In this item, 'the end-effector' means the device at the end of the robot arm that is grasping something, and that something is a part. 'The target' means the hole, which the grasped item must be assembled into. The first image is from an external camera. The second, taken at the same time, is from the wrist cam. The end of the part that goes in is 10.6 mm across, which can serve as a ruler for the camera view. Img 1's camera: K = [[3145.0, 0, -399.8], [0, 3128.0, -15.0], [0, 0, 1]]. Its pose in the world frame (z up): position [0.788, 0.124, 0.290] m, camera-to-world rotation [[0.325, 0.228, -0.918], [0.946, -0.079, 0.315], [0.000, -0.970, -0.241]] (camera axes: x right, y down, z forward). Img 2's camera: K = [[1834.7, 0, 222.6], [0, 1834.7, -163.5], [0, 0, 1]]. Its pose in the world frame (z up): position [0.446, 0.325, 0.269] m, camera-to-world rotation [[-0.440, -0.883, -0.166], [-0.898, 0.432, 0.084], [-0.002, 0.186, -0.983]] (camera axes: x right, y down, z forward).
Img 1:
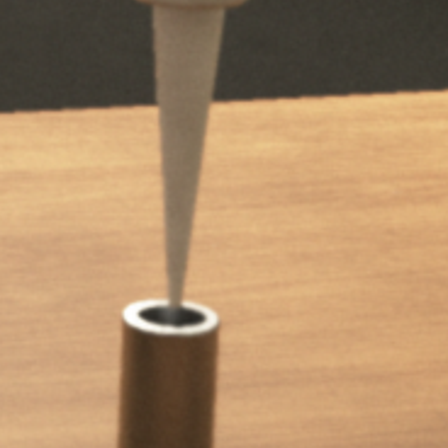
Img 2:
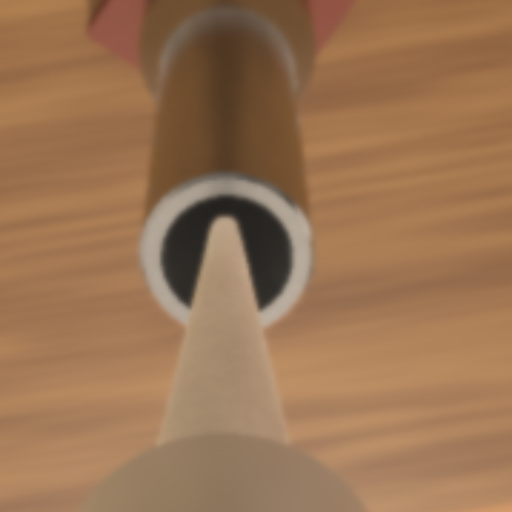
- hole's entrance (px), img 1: (171, 316)
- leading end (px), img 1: (174, 305)
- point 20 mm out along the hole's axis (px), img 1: (177, 190)
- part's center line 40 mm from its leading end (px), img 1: (186, 48)
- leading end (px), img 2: (224, 229)
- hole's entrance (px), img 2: (227, 257)
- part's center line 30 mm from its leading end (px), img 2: (224, 413)
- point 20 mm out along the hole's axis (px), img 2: (226, 371)
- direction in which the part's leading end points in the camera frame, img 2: [0.00, -0.19, 0.98]
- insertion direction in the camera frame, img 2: [0.00, -0.19, 0.98]
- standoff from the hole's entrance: 3 mm
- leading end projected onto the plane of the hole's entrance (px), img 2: (224, 213)
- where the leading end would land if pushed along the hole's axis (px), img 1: (173, 324)
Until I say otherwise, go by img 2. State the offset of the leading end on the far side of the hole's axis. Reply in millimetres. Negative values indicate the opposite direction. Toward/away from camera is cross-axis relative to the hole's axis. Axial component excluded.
-4
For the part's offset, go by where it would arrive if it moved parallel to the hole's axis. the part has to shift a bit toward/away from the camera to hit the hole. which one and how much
away, 4 mm
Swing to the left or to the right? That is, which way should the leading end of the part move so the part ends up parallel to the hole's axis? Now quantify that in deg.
0.0°
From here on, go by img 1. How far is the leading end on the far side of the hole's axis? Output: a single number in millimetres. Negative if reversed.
-4
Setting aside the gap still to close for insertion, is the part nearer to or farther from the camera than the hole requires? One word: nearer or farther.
nearer
